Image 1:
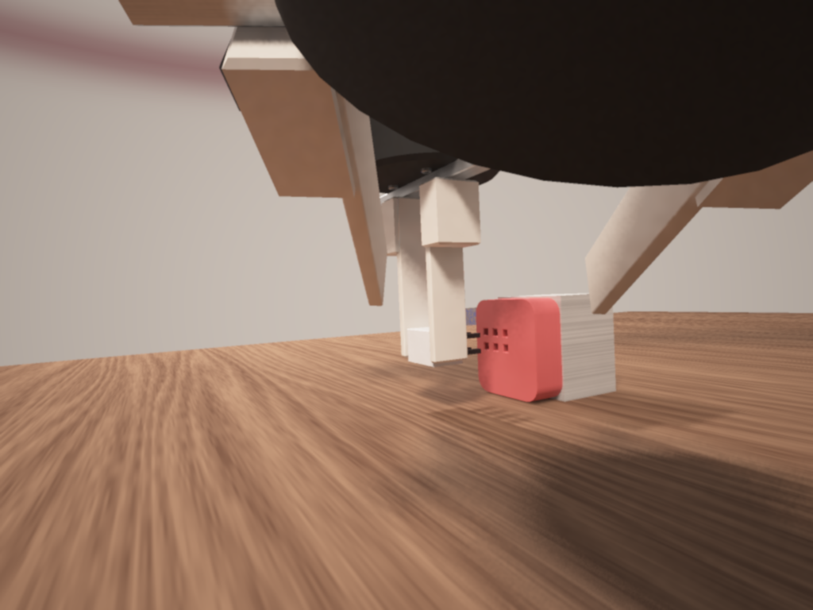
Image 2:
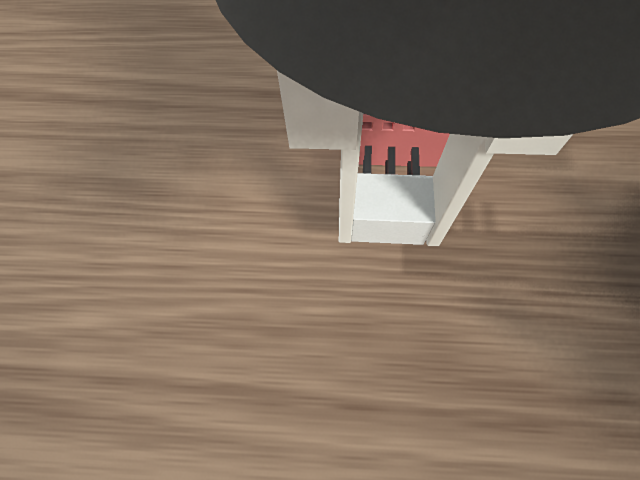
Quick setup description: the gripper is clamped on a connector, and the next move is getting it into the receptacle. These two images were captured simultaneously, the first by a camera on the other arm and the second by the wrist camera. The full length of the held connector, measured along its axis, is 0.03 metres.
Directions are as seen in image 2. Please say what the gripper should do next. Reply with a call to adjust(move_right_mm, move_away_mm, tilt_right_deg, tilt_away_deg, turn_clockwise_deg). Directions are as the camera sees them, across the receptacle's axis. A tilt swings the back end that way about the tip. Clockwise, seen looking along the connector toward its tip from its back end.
adjust(0.1, 0.4, 1, 0, 0)
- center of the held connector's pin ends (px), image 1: (470, 341)
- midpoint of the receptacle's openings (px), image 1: (495, 339)
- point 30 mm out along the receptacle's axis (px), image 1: (448, 344)
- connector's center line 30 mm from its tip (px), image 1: (420, 347)
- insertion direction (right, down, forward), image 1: [0.88, -0.05, 0.47]
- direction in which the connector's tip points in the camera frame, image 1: [0.89, -0.05, 0.46]
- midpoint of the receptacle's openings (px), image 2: (389, 119)
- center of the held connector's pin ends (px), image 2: (389, 155)
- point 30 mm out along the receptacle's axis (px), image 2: (390, 188)
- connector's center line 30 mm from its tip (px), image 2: (390, 231)
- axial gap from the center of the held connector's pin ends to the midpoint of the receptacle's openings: 16 mm
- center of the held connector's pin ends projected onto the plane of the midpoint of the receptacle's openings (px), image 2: (389, 118)
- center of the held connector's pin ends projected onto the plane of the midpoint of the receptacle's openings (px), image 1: (495, 339)

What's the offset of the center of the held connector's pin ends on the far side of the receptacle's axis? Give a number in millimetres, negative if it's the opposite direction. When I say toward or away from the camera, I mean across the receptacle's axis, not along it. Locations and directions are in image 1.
0

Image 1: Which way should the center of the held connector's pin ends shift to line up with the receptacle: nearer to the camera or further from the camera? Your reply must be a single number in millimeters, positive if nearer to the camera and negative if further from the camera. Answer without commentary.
0
